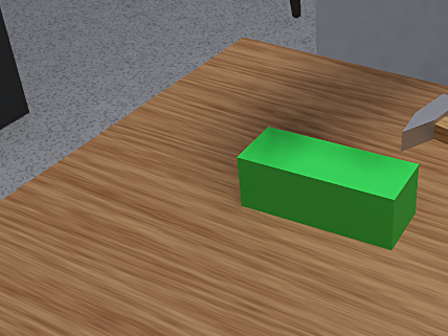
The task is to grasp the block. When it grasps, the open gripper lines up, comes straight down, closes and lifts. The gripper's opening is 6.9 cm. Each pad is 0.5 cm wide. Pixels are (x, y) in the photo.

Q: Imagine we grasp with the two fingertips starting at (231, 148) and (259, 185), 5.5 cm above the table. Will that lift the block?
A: No
